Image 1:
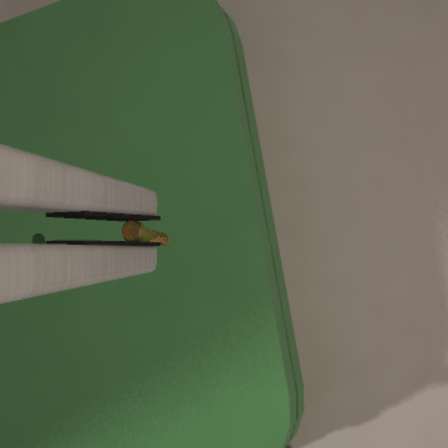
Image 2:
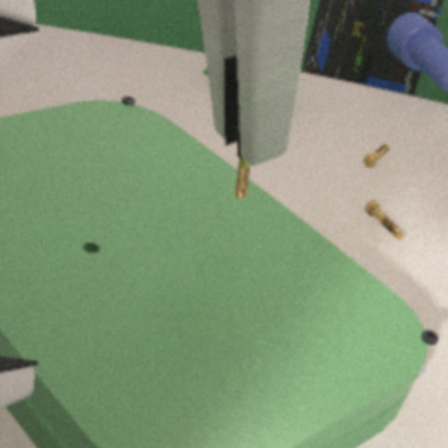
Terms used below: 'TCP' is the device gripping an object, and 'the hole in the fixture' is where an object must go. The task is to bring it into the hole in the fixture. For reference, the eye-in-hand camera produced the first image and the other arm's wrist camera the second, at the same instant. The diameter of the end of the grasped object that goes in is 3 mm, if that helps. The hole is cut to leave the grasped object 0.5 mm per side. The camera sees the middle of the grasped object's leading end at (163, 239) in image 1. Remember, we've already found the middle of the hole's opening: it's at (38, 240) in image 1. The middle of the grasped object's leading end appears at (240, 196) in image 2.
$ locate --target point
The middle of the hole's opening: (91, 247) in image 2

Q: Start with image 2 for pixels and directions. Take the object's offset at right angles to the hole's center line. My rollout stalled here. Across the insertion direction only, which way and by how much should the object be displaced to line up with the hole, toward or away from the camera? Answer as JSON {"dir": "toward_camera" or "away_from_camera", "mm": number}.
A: {"dir": "toward_camera", "mm": 22.6}
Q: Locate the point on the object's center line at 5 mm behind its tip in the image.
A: (242, 177)
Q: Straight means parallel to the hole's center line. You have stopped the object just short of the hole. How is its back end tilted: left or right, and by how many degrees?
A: Left, 6.9°
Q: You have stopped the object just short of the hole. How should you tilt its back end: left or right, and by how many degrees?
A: Right, 6.9°
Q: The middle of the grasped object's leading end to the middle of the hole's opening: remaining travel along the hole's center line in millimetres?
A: 8.5 mm
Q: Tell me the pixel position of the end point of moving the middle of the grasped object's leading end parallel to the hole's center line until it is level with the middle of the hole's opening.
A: (231, 225)
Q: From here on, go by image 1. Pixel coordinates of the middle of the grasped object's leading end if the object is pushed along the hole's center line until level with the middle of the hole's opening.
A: (176, 240)
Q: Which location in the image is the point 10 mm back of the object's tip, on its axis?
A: (143, 234)
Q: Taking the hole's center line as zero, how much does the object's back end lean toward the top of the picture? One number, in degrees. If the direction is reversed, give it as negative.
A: 5.7
